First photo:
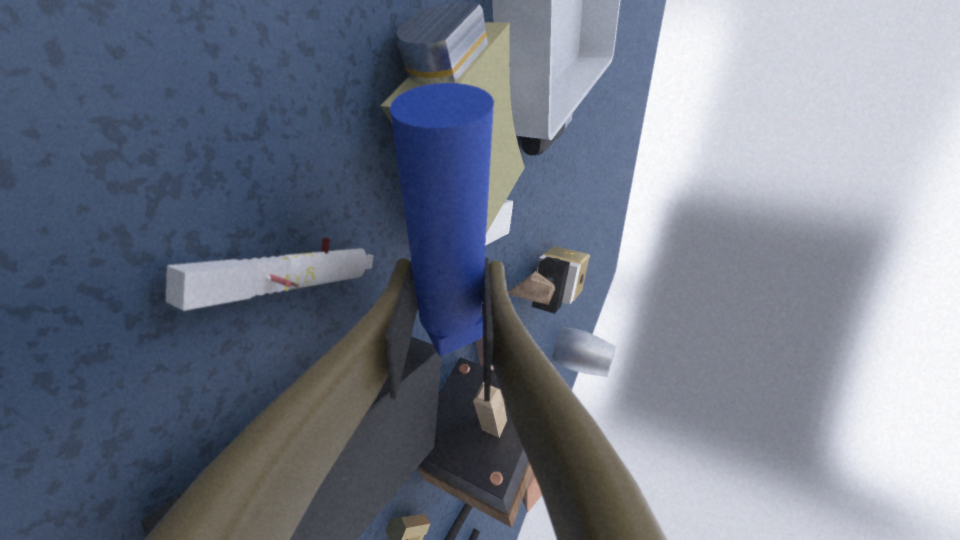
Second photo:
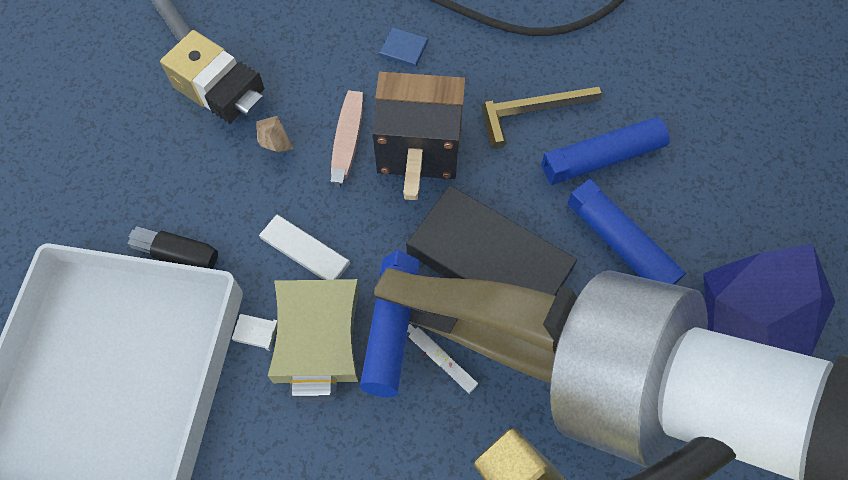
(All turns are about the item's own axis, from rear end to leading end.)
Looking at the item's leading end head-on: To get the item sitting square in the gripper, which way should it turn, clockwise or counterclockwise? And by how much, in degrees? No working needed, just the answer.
28 degrees counterclockwise
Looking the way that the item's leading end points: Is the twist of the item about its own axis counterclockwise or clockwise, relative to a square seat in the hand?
counterclockwise
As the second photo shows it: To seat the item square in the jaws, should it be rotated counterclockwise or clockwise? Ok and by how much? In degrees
28 degrees clockwise
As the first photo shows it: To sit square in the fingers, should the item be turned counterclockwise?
no
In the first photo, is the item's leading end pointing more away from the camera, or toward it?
away
